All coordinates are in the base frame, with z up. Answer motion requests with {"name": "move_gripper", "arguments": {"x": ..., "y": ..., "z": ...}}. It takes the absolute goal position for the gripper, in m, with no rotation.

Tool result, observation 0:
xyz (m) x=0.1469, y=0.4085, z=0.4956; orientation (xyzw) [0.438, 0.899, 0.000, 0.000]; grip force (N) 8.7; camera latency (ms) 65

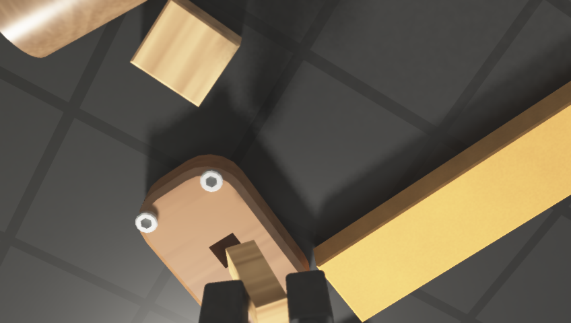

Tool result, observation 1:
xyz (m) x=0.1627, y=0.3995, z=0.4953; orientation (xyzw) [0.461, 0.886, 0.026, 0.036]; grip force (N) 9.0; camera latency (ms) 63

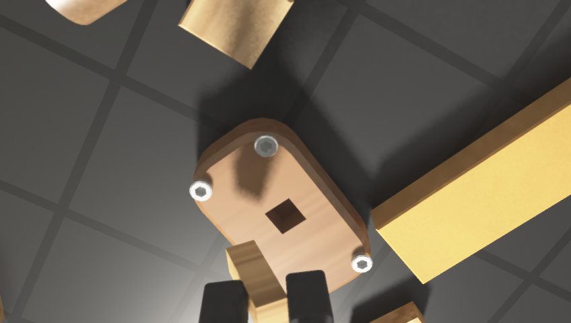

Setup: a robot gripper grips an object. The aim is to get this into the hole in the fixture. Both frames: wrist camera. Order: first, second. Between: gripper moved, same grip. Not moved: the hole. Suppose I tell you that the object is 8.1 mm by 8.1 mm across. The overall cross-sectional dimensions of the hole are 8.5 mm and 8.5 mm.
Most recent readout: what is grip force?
9.0 N
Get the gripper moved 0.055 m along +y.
{"name": "move_gripper", "arguments": {"x": 0.1627, "y": 0.4545, "z": 0.4953}}
